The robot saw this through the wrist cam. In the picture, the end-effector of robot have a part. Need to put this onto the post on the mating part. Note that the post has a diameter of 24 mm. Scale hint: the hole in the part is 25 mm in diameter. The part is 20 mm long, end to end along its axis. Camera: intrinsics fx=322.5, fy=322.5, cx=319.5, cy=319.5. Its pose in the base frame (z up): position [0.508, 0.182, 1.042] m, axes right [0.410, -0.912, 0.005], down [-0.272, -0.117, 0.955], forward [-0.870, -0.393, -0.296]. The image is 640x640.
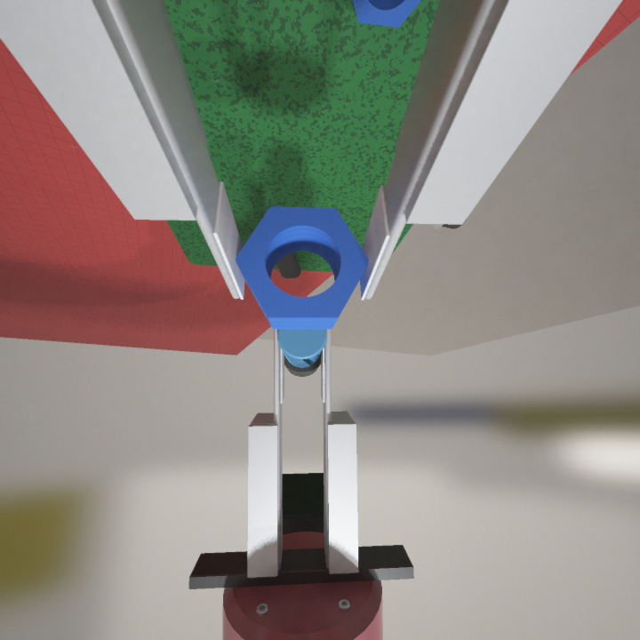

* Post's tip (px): (302, 333)
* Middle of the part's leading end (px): (302, 280)
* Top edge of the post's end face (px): (302, 311)
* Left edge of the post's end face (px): (278, 333)
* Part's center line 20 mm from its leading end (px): (303, 260)
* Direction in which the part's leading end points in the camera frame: [-0.06, 0.21, 0.98]
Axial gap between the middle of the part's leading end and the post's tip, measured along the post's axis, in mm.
Hard to tell when looking along the axis: probably 23 to 39 mm. A side view would settle it.
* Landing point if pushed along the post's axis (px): (302, 300)
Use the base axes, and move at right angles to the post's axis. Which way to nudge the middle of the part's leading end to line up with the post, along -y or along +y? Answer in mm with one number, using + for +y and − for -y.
0
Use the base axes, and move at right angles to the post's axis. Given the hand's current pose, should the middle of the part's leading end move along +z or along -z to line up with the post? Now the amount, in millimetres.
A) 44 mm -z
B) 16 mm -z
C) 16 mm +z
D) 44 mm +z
C
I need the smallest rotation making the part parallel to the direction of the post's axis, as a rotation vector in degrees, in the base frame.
[0, 0, 1]
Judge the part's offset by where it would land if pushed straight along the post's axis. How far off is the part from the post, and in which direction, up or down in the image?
16 mm up
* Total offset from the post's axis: 16 mm
